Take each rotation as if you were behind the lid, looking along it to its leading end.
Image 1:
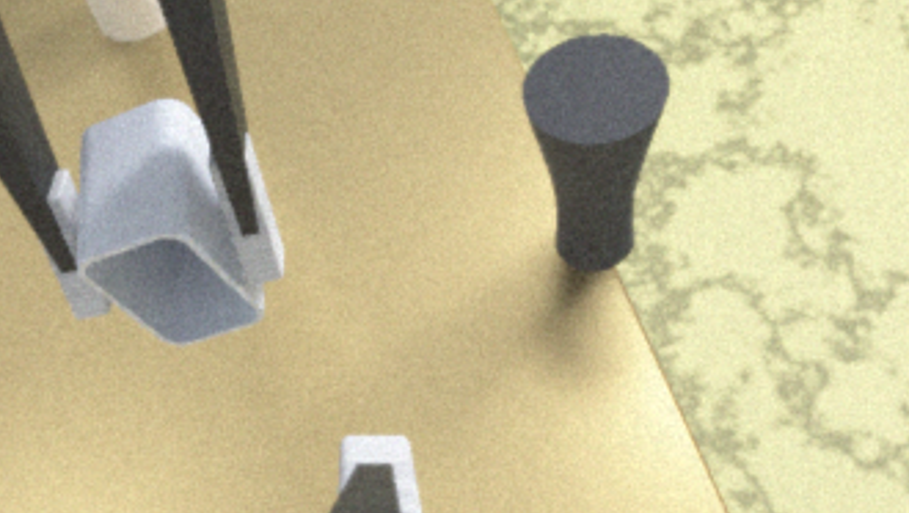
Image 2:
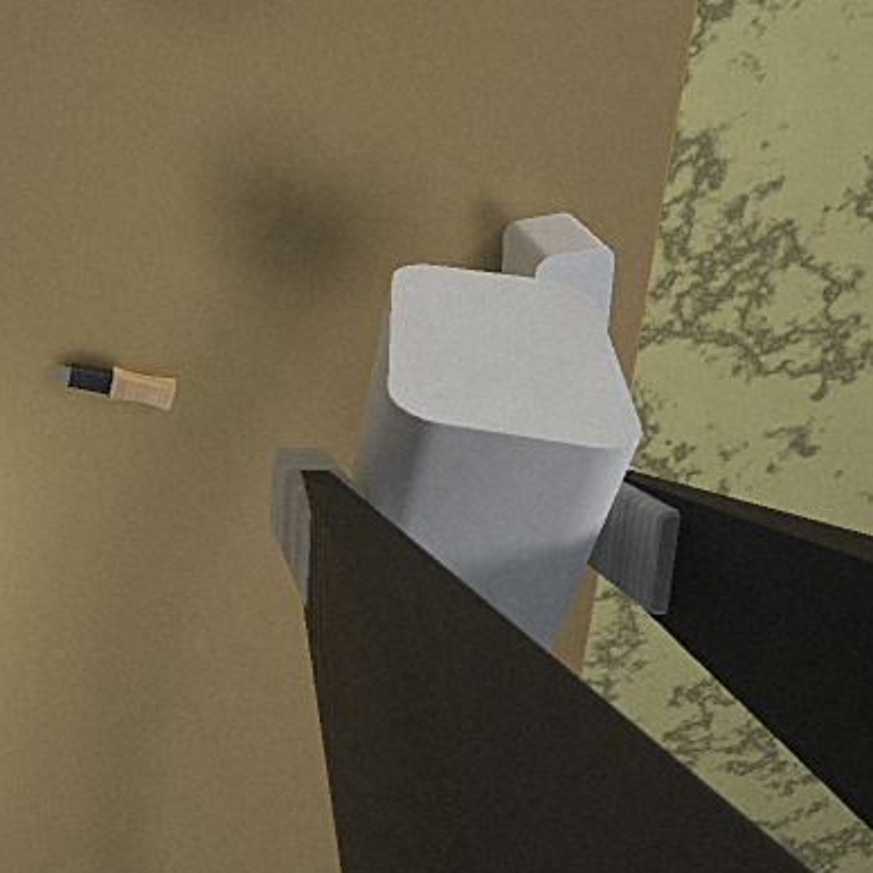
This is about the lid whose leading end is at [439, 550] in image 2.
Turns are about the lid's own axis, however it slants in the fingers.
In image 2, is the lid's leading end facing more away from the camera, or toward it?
Away
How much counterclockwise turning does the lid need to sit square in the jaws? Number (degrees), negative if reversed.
13.6
